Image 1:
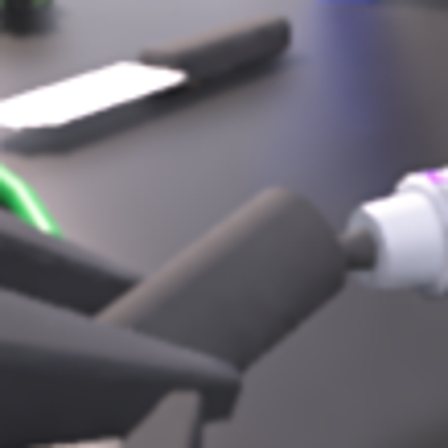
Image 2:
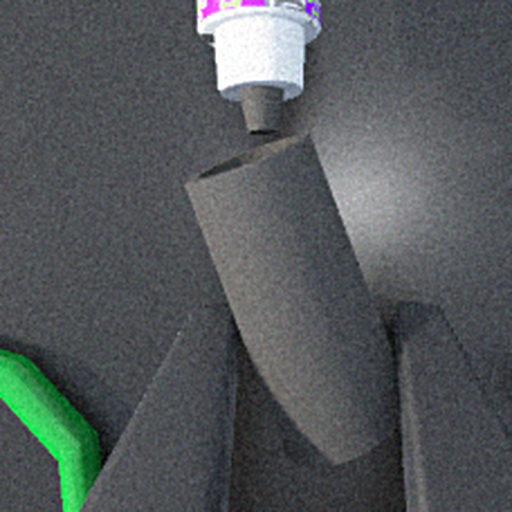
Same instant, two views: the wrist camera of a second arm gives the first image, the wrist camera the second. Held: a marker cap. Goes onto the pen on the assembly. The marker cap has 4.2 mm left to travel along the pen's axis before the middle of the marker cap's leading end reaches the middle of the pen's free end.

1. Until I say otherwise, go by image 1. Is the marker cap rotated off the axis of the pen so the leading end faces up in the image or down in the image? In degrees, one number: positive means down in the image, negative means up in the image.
-23
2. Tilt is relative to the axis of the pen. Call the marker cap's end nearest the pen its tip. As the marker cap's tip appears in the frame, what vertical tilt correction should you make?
Tip tilted down
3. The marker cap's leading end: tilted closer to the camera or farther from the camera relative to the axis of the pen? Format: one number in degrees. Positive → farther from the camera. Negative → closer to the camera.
10
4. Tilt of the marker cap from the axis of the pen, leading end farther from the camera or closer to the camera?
farther
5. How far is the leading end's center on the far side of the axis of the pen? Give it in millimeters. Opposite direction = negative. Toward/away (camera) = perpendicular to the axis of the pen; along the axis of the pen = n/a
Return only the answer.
1.0
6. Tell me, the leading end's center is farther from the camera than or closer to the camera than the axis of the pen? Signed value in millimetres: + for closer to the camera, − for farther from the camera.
-1.0
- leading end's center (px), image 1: (302, 242)
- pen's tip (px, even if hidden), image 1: (331, 256)
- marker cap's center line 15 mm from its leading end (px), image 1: (235, 294)
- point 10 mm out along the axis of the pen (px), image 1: (274, 267)
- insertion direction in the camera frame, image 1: [0.90, -0.23, 0.38]
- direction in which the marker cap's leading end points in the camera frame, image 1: [0.68, -0.61, 0.41]
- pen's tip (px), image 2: (262, 132)
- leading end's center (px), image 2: (247, 157)
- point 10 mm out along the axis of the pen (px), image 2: (264, 198)
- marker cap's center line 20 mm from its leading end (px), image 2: (295, 282)
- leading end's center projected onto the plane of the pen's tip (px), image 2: (247, 129)
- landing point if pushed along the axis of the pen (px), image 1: (325, 237)
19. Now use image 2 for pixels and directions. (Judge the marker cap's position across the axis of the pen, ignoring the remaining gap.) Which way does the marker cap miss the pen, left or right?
left
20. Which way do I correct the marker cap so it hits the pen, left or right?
right
